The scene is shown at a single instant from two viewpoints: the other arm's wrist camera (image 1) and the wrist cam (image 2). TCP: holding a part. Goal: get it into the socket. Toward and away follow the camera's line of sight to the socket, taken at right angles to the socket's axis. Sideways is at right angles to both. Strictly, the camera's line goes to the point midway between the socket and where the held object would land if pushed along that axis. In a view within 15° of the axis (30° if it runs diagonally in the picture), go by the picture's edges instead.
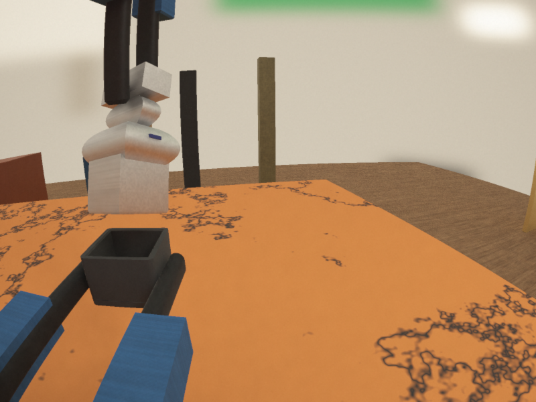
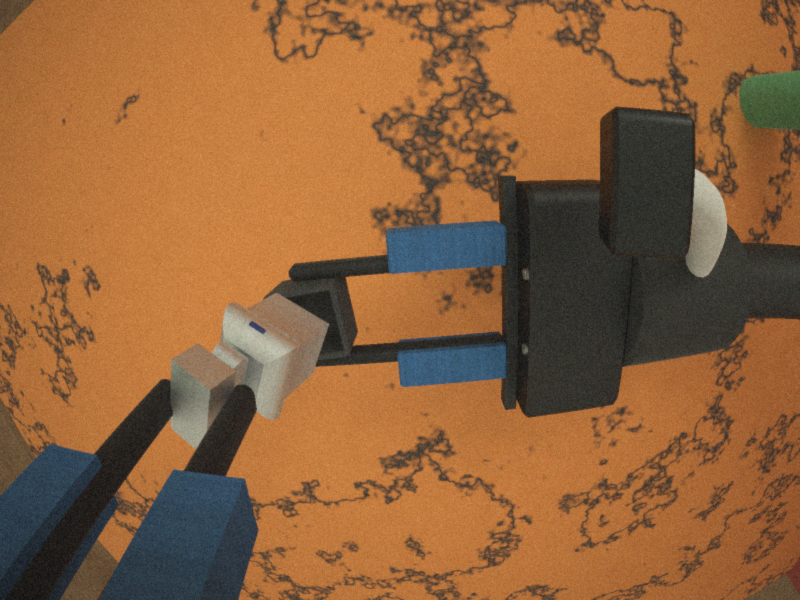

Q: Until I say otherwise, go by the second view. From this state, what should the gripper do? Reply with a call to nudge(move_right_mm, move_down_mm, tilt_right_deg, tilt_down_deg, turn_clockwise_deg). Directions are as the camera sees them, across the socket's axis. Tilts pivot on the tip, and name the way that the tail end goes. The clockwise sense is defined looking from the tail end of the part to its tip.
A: nudge(0.3, 2.6, 18, -2, -33)
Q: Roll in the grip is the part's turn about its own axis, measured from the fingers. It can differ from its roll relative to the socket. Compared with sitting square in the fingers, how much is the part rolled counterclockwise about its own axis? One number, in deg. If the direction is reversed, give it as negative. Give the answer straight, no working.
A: -21
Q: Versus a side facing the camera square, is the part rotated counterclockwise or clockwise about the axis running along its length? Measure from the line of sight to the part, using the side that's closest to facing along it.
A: counterclockwise
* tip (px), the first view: (127, 213)
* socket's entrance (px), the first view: (126, 241)
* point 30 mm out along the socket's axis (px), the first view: (117, 175)
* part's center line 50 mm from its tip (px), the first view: (133, 101)
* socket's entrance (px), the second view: (306, 326)
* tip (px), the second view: (296, 332)
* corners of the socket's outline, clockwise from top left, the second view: (268, 301), (328, 291), (343, 351), (285, 358)
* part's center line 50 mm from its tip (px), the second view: (212, 393)
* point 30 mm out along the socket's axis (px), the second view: (285, 356)
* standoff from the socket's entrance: 13 mm
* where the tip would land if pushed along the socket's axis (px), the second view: (304, 321)
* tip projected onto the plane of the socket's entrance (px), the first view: (131, 241)
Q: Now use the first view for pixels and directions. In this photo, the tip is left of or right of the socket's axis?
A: right
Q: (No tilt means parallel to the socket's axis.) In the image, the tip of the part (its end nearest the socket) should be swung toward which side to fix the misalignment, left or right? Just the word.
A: right
